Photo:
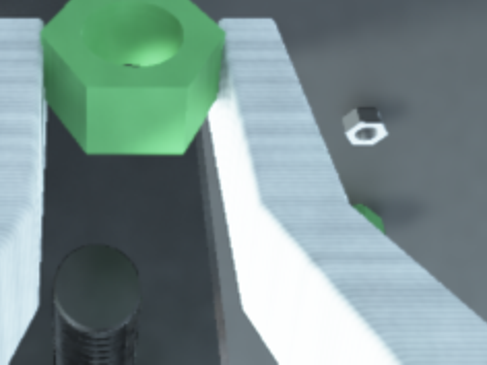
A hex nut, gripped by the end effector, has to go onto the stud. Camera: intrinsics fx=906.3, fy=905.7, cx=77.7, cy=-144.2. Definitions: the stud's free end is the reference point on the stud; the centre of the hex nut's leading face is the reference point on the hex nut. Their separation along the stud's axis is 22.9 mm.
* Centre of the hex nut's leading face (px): (130, 97)
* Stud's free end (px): (97, 285)
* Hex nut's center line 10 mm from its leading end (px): (132, 33)
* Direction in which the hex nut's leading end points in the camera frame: [0.00, 0.88, 0.47]
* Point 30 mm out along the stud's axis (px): (103, 155)
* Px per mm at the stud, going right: 7.7
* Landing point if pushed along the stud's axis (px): (123, 195)
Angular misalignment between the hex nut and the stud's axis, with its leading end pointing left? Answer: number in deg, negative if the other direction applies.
-2
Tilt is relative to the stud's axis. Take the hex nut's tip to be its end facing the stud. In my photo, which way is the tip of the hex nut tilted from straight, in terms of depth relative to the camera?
Toward the camera
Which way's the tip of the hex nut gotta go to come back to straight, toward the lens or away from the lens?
Away
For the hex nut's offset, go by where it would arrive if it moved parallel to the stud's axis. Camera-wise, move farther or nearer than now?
Nearer
